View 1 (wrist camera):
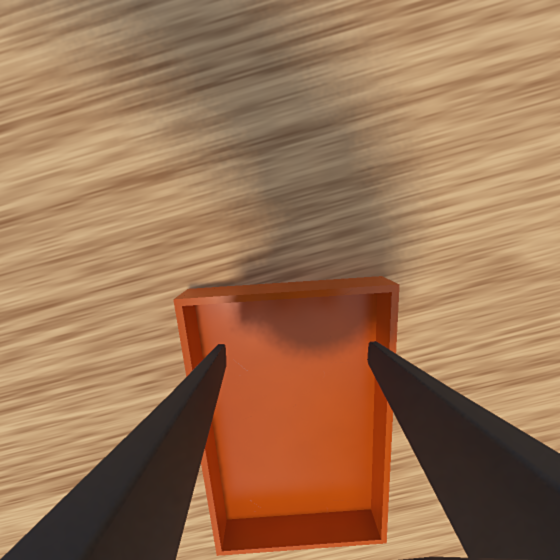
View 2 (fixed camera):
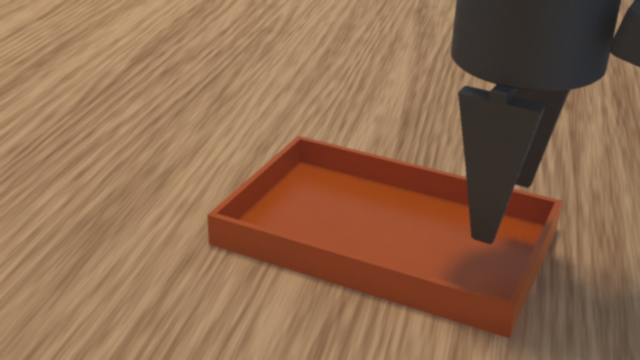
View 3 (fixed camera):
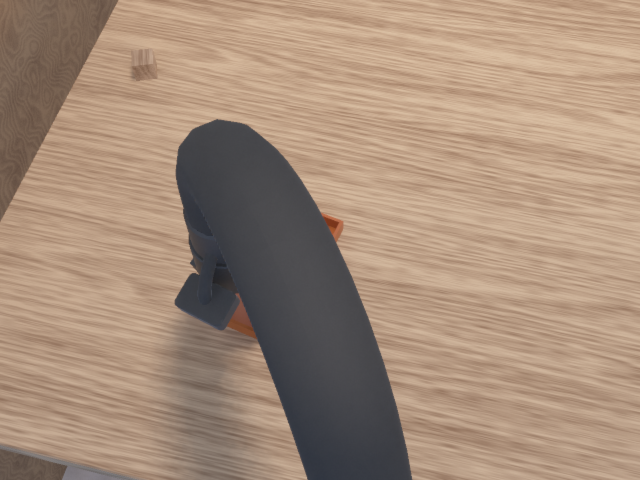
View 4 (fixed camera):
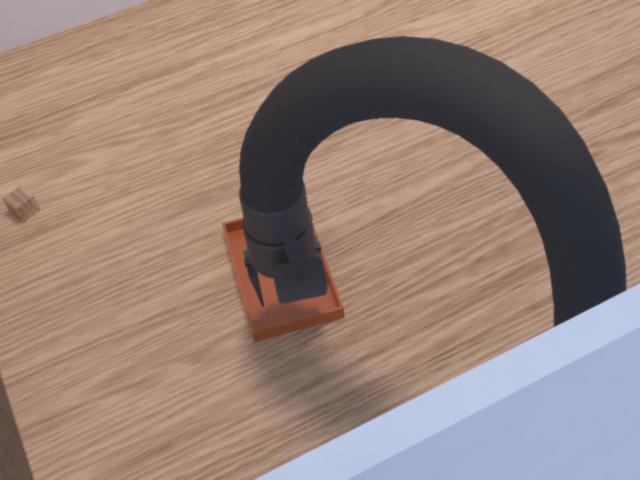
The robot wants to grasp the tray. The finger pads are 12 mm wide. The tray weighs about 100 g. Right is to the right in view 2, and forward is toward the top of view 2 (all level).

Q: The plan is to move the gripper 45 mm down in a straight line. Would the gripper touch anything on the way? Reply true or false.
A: true
